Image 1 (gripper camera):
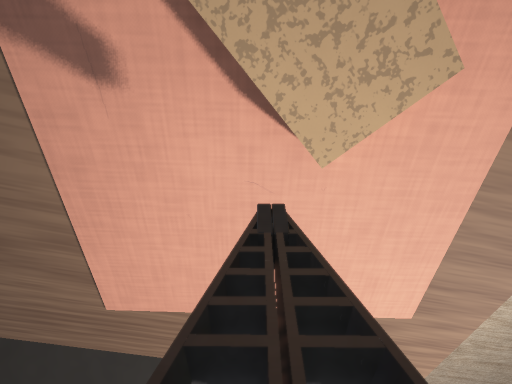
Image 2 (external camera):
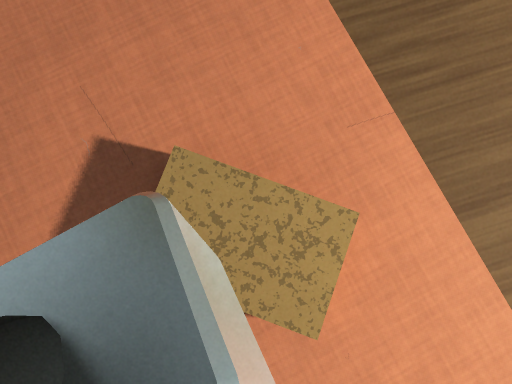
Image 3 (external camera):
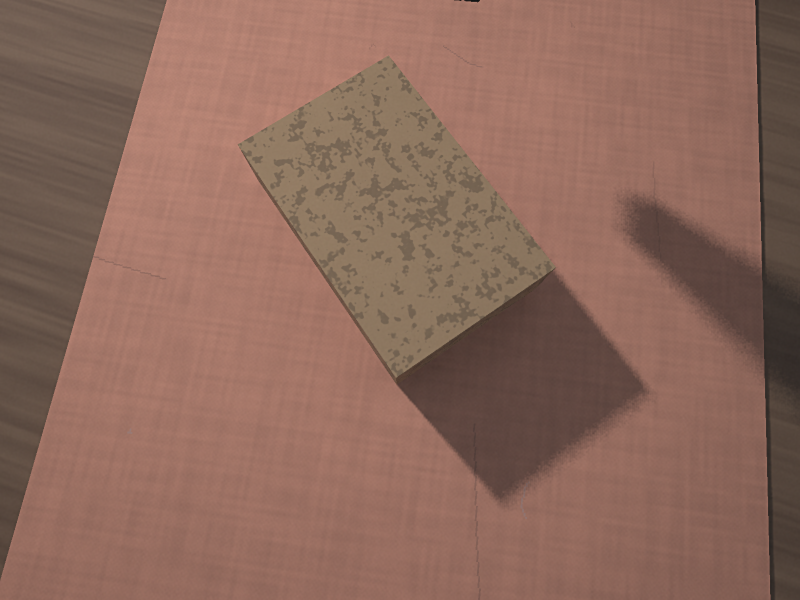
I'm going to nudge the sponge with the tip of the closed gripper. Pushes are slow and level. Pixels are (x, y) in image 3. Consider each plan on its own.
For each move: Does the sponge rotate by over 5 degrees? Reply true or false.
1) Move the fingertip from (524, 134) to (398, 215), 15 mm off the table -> false
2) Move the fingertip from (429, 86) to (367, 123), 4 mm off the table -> true
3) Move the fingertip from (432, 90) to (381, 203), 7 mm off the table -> true
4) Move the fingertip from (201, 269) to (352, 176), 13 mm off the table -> true
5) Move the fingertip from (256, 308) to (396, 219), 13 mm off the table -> false
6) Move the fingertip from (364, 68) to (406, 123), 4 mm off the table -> true
